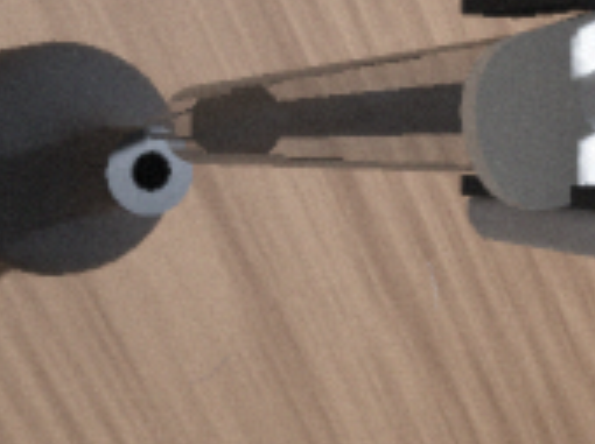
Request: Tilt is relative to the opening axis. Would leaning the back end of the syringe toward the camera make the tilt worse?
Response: Yes

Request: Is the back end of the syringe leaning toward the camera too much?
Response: Yes

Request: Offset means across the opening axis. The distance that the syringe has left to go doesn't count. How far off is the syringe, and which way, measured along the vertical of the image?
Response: 6.2 mm toward the top

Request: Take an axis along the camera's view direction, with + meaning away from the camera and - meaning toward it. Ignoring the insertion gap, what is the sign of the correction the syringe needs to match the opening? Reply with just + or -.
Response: +

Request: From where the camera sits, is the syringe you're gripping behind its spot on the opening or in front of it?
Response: In front

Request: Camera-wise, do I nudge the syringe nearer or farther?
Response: farther

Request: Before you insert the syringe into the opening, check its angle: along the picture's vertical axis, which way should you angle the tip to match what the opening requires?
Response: Up

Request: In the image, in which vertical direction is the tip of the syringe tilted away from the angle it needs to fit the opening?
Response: Down
